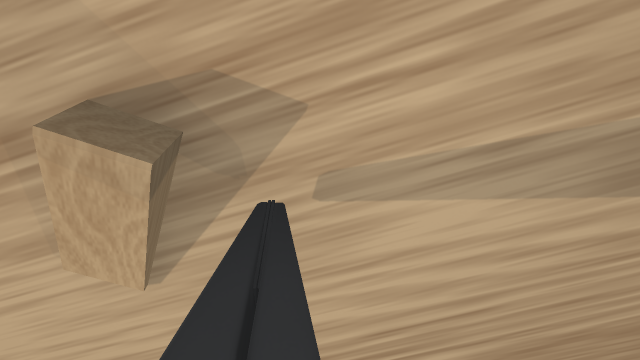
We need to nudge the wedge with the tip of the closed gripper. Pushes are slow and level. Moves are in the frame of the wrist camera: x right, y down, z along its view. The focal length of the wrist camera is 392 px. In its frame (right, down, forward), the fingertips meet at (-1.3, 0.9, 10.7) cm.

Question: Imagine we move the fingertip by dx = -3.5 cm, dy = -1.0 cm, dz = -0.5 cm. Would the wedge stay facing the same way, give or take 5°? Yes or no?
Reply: No
